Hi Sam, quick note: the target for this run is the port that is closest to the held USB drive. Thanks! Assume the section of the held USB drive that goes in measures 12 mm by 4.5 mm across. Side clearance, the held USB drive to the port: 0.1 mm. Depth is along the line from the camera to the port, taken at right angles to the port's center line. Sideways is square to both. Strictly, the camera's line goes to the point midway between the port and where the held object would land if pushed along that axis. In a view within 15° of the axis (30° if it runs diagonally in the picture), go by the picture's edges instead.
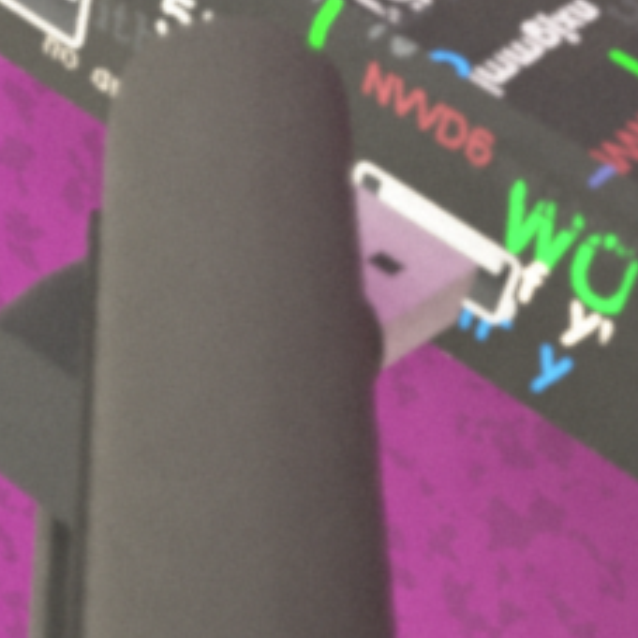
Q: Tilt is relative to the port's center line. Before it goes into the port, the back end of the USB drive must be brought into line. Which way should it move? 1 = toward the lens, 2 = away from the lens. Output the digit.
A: 2
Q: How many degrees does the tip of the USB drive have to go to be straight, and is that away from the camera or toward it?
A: 7.0°, toward the camera
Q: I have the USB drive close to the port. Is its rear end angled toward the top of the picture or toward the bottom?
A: Top
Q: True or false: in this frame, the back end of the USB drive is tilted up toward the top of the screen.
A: True
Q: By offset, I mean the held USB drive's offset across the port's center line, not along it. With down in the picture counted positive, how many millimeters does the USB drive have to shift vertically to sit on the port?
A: 2 mm
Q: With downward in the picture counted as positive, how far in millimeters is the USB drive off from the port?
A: -2 mm
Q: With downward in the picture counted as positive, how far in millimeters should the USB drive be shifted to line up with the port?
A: +2 mm
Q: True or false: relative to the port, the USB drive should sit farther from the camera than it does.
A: True
